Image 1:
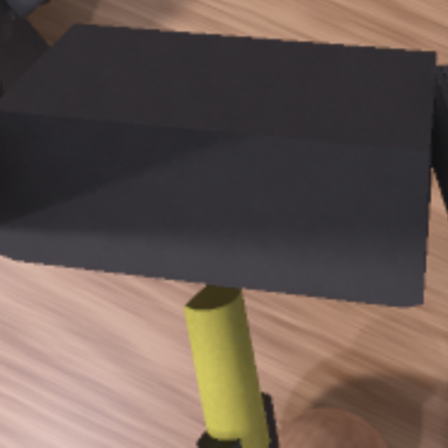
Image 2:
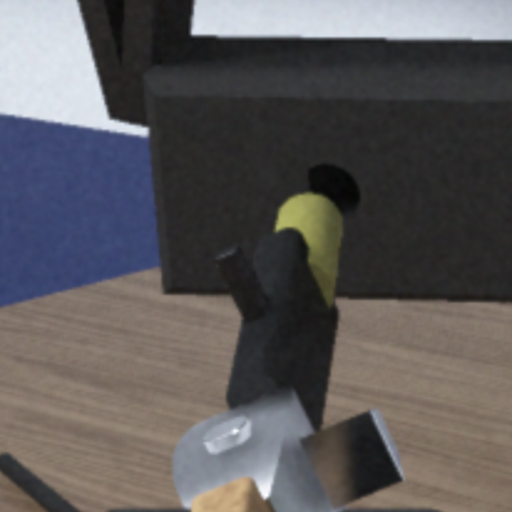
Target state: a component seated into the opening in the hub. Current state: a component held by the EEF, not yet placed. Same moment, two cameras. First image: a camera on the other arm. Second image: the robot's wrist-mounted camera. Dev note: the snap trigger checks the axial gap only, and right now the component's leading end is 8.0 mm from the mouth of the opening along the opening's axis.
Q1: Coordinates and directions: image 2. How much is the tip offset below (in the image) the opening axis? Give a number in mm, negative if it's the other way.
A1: 0.0

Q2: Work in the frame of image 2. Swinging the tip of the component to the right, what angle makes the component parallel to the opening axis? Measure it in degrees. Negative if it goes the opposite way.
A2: 11

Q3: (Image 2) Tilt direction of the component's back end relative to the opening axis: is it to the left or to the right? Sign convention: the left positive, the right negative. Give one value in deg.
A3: -11

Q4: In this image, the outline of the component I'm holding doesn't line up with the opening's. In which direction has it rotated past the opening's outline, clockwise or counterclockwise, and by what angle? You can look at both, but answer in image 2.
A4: Counterclockwise, 21°.

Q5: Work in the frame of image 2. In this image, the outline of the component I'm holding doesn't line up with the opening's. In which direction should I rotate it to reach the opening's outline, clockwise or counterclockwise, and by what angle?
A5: Clockwise, 21°.

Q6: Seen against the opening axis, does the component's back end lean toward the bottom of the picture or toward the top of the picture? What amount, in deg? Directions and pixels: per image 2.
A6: Up, 2°

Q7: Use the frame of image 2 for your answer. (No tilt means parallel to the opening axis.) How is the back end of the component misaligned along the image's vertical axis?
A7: Tilted up
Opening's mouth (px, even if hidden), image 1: x=212, y=227
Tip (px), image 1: x=211, y=294
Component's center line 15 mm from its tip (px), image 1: x=235, y=421
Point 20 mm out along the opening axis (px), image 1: x=210, y=393
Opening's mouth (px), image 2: x=328, y=194
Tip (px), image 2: x=309, y=224
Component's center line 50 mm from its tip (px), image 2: x=263, y=475
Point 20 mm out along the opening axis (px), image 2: x=276, y=273
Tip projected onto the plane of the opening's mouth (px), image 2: x=328, y=194
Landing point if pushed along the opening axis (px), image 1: x=212, y=227
